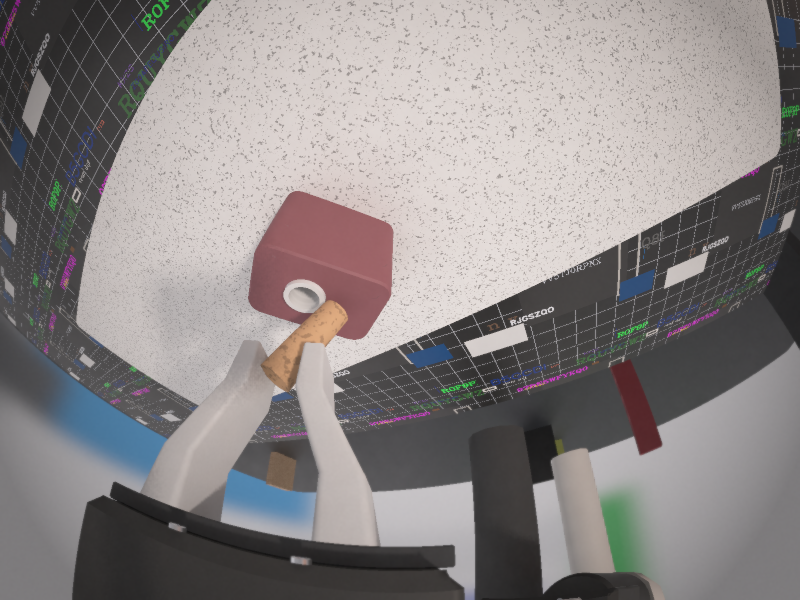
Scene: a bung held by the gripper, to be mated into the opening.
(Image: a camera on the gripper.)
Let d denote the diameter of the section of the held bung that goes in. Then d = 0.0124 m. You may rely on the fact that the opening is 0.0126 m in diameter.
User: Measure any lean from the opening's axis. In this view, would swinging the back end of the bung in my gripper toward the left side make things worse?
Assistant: Yes
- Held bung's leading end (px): x=335, y=311
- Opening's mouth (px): x=304, y=298
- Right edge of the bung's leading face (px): x=347, y=320
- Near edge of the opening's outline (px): x=306, y=287
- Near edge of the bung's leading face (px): x=337, y=303
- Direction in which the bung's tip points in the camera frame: [0.48, -0.61, 0.63]
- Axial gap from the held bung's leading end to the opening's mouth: 2.8 mm
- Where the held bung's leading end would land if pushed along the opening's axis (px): x=336, y=306
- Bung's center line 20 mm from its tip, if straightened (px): x=328, y=354
